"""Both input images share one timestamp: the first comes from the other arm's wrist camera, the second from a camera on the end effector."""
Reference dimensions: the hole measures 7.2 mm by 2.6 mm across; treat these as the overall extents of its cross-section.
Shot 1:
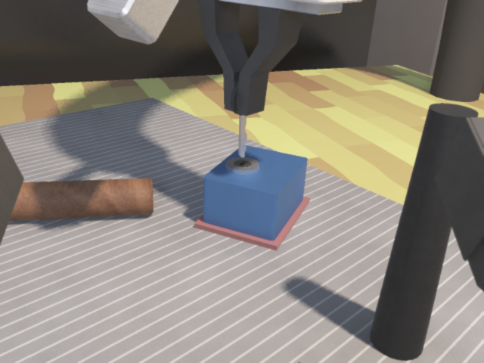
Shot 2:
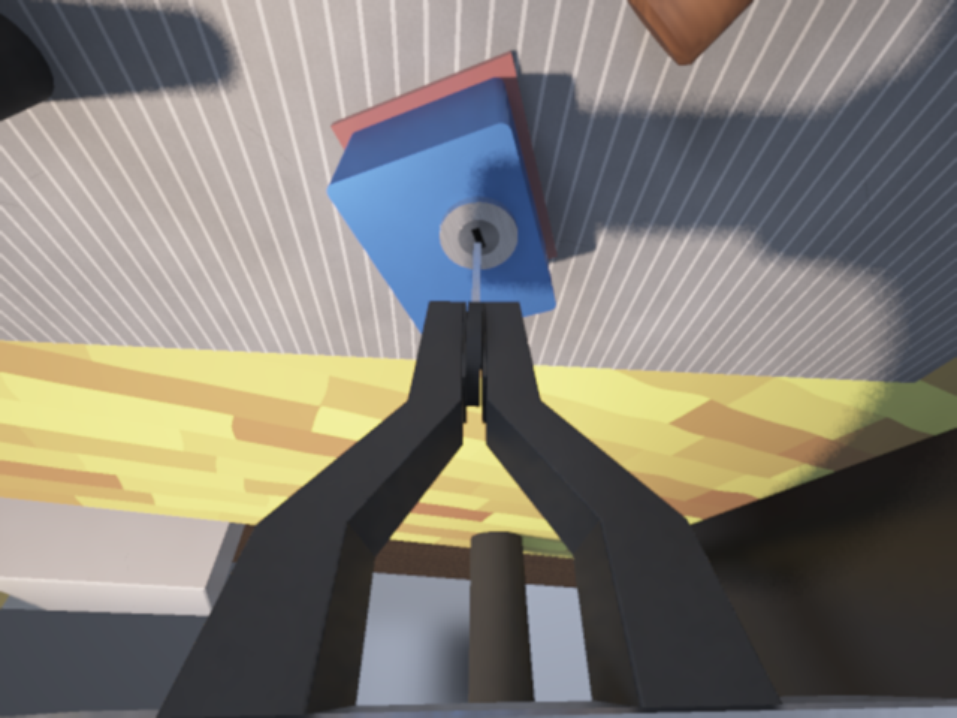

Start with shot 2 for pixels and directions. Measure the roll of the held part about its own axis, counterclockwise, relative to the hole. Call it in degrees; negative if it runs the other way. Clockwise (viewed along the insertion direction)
-19

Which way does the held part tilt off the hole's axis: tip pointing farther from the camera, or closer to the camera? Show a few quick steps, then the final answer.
Tip at [477, 247]
50 mm back along its center line: [473, 382]
If it were straight, that would be at [478, 391]
The difference has a component of 8.0 px closer to the camera
At about 2.79 px/mm, that's 8.0 / 2.79 = 2.9 mm
Its back end leans asin(2.9 / 50) = 3° that way, so its tip points farther from the camera
Answer: Farther

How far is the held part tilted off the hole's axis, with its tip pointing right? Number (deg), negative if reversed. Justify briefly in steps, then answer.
Tip at [477, 247]
50 mm back along its center line: [473, 382]
If it were straight, that would be at [478, 391]
The difference has a component of 5.0 px left
At about 4.86 px/mm, that's 5.0 / 4.86 = 1.0 mm
Its back end leans asin(1.0 / 50) = 1° that way, so its tip points right
Answer: 1
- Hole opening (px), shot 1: [242, 163]
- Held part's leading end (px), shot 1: [242, 156]
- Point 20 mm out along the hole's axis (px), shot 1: [243, 136]
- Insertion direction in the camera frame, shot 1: [-0.04, 0.90, 0.44]
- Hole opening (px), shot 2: [478, 238]
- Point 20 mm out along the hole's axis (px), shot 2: [479, 282]
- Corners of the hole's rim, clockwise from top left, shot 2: [470, 229], [479, 227], [486, 246], [478, 249]
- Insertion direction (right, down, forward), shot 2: [-0.02, -0.77, 0.63]
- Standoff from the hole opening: 5.5 mm
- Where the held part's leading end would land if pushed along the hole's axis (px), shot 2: [477, 235]
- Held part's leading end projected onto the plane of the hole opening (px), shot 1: [242, 164]

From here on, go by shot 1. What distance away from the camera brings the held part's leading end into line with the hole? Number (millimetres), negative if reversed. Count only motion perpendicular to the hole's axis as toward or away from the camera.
0.9
